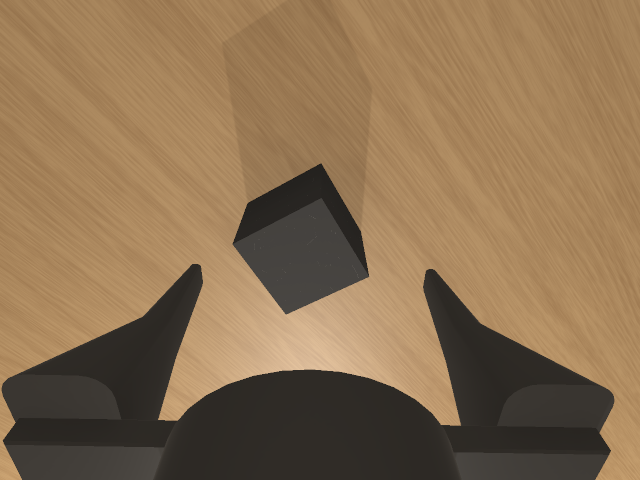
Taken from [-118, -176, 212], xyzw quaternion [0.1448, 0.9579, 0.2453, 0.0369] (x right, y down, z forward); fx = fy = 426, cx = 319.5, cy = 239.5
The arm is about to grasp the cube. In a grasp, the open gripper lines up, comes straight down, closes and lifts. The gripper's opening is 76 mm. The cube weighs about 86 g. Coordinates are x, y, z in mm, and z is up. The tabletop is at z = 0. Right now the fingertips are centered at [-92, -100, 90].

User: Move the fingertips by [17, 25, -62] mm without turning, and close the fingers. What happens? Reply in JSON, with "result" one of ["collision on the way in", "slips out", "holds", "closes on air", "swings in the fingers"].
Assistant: {"result": "holds"}

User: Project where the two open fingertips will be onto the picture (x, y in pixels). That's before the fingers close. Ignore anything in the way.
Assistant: [222, 253] and [374, 257]
